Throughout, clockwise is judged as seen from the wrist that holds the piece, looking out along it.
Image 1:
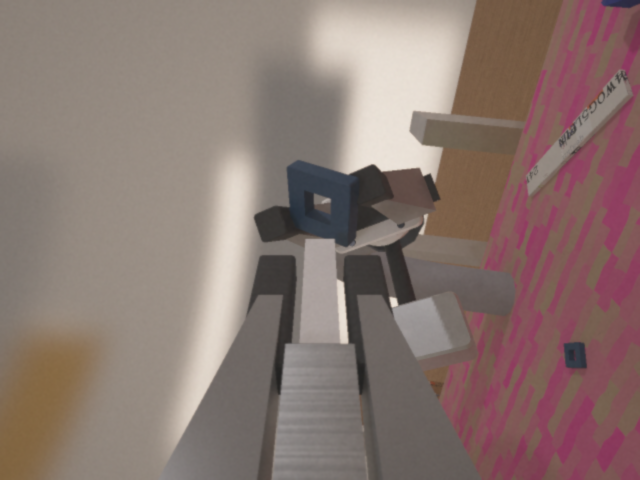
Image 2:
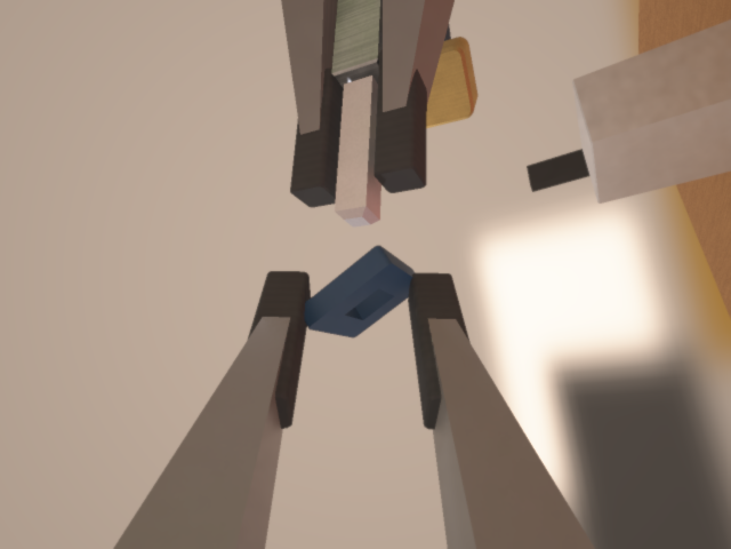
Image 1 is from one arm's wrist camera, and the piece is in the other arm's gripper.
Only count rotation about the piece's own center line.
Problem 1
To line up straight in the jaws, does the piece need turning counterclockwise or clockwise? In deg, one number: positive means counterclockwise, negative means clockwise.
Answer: -29.8
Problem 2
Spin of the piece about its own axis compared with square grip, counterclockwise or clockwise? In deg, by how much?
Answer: counterclockwise, 29.8°
